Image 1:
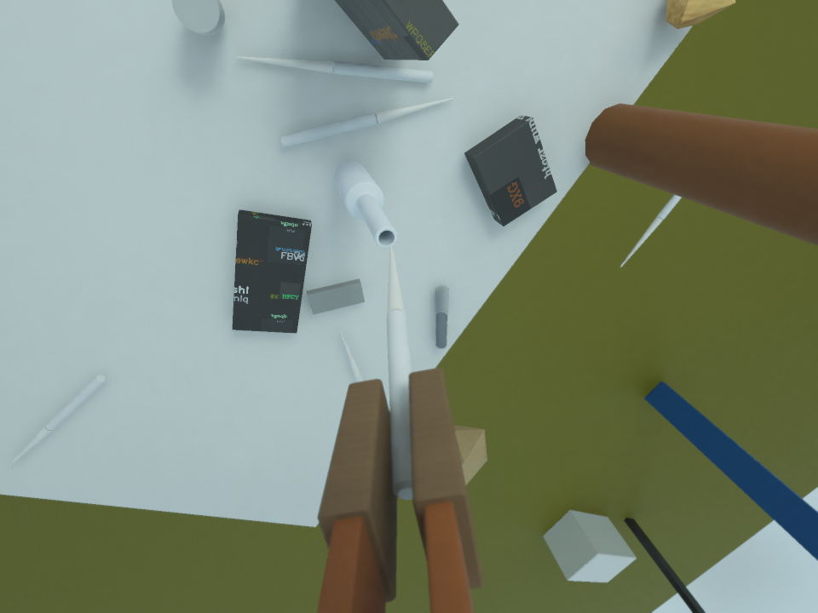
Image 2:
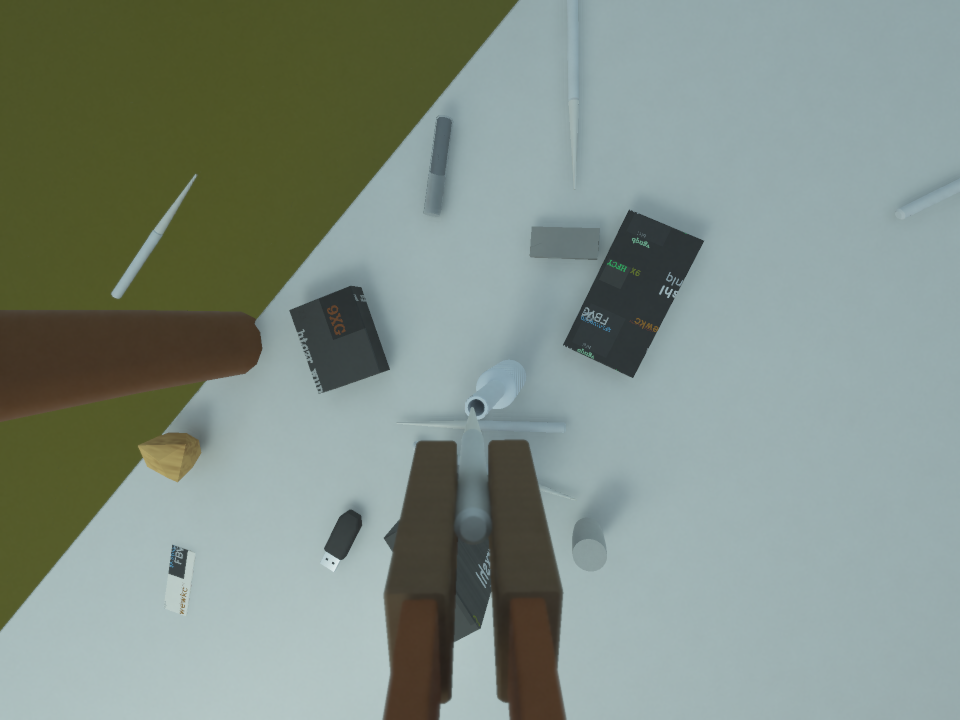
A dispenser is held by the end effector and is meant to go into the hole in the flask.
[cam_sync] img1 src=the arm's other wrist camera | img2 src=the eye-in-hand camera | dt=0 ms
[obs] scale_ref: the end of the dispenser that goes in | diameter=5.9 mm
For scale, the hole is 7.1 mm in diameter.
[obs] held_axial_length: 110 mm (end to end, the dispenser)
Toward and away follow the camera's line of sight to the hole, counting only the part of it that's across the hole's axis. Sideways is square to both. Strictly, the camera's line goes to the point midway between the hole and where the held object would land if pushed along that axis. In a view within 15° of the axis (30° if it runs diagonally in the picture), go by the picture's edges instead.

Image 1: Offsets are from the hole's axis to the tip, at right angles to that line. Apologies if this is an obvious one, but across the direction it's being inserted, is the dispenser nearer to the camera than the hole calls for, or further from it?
further

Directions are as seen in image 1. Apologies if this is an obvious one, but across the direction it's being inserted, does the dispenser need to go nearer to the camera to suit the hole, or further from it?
nearer

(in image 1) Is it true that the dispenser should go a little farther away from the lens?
No

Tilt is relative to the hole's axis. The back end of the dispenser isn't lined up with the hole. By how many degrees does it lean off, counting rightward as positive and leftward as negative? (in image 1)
-11°

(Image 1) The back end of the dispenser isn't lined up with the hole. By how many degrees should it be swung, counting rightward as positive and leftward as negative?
+11°
